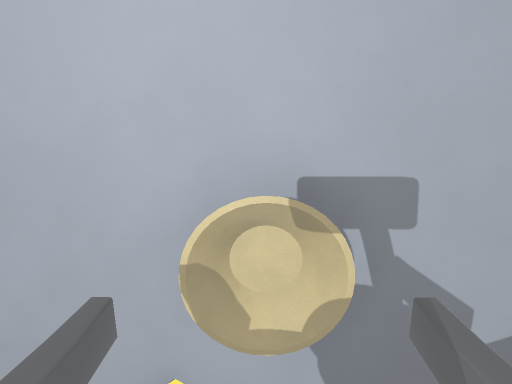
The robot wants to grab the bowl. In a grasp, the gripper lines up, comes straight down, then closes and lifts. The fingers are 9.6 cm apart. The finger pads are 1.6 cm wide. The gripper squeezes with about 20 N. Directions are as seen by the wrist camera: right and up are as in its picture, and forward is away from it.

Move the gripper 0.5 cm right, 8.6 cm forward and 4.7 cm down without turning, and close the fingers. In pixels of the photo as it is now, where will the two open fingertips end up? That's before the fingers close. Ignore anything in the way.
[185, 344] and [351, 344]

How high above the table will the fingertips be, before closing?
1.5 cm

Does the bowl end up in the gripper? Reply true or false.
false

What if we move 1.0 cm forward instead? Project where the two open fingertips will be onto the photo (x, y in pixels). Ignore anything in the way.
[126, 308] and [398, 308]

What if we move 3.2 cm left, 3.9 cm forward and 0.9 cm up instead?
[79, 265] and [296, 265]
